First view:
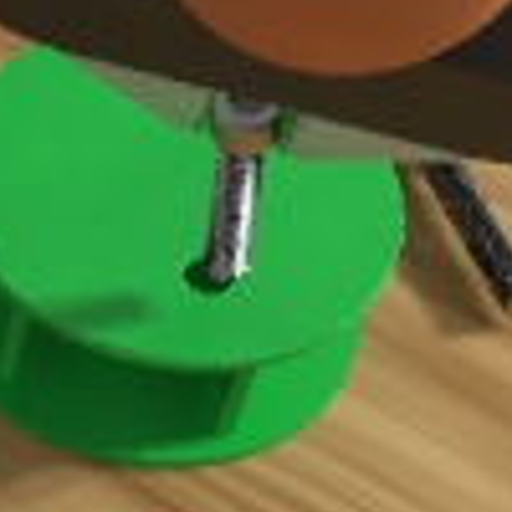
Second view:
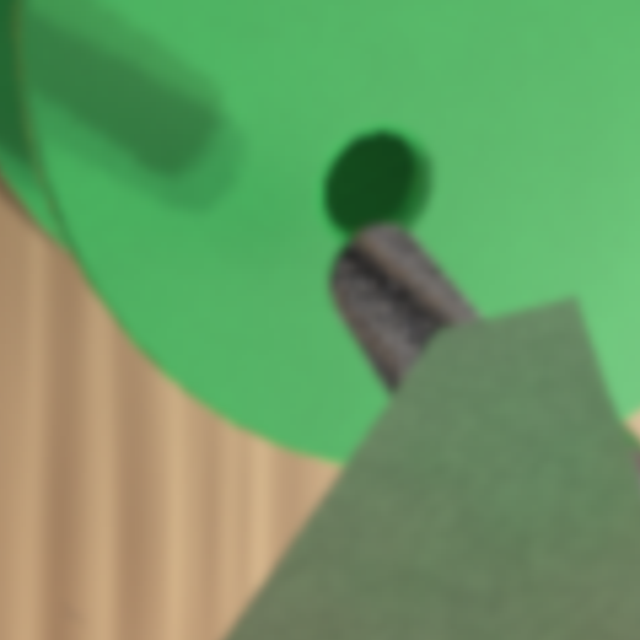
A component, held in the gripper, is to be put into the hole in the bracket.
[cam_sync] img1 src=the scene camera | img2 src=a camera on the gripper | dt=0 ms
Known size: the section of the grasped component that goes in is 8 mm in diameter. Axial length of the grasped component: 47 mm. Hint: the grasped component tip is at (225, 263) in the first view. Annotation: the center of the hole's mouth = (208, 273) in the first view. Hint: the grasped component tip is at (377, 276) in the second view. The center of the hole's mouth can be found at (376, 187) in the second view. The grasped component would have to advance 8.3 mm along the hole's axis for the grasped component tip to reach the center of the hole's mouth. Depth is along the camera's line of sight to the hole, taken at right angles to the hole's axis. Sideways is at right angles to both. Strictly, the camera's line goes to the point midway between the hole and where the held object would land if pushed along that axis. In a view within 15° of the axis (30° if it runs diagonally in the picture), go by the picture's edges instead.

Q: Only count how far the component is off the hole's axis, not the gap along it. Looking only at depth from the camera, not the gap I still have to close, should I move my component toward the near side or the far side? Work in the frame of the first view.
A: Toward the far side.
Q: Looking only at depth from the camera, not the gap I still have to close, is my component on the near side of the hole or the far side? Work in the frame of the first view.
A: It's on the near side.
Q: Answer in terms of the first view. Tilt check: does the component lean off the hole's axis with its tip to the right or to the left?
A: Right
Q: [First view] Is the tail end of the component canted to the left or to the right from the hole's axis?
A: Left
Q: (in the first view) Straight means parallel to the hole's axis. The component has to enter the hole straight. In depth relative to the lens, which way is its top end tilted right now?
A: Toward the lens
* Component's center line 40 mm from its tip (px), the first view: (244, 126)
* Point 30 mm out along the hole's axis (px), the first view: (248, 158)
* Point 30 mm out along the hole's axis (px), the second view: (563, 330)
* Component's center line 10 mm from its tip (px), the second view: (411, 321)
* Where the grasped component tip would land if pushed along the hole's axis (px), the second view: (334, 238)
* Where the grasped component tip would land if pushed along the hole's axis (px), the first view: (214, 294)
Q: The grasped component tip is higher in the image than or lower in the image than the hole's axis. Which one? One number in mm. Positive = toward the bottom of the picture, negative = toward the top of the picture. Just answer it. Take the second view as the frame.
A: 5
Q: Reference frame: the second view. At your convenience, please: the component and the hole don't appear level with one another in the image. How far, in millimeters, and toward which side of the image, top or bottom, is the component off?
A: Toward the bottom, 5 mm
